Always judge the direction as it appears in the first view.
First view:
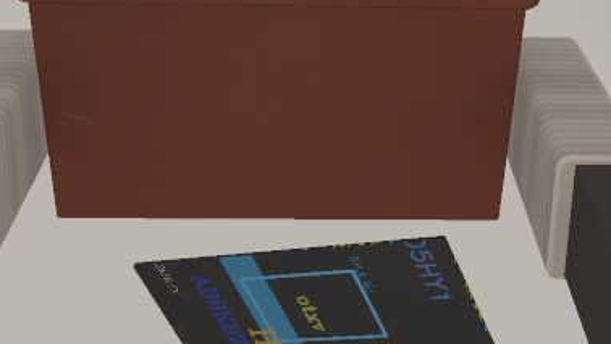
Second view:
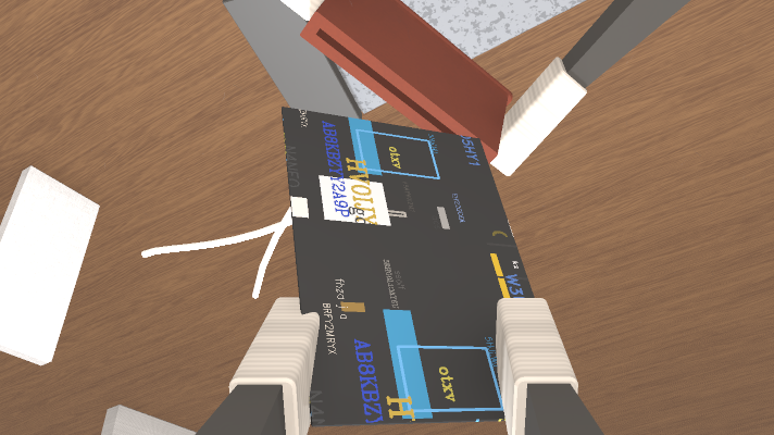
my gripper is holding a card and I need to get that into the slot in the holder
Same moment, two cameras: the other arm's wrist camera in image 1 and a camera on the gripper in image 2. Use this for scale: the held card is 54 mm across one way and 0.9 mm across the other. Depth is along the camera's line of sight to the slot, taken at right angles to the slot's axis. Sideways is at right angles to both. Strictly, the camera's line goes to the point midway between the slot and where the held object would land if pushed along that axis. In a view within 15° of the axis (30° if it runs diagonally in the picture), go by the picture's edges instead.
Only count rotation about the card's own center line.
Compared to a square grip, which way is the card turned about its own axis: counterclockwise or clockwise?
Counterclockwise
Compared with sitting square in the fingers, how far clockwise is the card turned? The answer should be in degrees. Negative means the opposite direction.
-20
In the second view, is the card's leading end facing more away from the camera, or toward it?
Away
